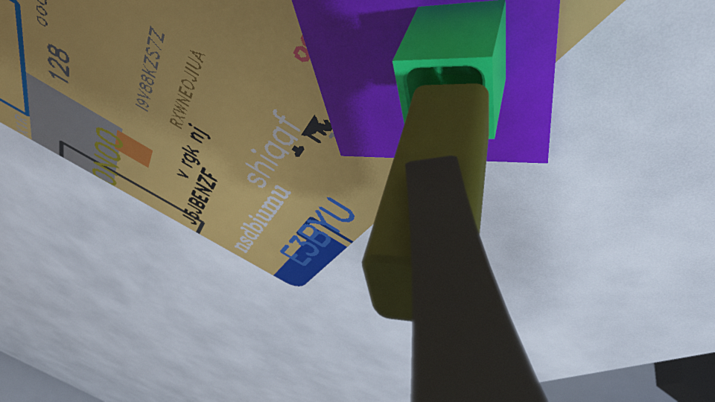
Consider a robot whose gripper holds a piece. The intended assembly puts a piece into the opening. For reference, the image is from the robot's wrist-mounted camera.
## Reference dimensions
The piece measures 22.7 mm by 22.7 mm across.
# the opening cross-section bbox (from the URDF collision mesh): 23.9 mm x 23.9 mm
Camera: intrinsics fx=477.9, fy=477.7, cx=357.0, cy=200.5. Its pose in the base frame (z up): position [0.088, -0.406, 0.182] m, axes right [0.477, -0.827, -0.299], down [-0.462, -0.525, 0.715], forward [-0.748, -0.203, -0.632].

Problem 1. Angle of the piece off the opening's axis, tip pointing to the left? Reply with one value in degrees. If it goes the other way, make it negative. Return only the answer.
+3
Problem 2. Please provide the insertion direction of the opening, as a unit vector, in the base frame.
[0.00, 0.00, -1.00]
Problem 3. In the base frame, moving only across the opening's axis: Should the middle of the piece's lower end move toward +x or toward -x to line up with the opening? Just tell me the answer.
-x
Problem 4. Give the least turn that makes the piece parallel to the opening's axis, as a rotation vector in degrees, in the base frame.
[-1, -5, 0]
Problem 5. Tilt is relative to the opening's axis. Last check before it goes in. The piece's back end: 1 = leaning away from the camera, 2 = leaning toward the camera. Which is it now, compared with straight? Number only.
2
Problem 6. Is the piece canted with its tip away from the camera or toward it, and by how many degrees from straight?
Tip away from the camera, 4°
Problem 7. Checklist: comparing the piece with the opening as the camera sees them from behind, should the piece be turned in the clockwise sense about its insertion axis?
No
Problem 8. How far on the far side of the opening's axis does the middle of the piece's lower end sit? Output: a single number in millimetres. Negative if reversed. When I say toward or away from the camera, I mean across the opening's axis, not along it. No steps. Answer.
0
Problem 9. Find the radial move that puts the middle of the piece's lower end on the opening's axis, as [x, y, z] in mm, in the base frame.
[-1.0, 3.2, 0.0]
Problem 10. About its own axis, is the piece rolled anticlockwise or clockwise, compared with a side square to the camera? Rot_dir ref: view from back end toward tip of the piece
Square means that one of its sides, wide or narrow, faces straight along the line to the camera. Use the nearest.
Anticlockwise
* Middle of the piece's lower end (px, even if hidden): (451, 114)
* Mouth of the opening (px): (445, 101)
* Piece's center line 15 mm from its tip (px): (446, 142)
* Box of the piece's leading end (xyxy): [417, 84, 485, 140]
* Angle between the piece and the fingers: 14°
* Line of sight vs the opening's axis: 36°
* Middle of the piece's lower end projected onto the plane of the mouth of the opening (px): (454, 104)
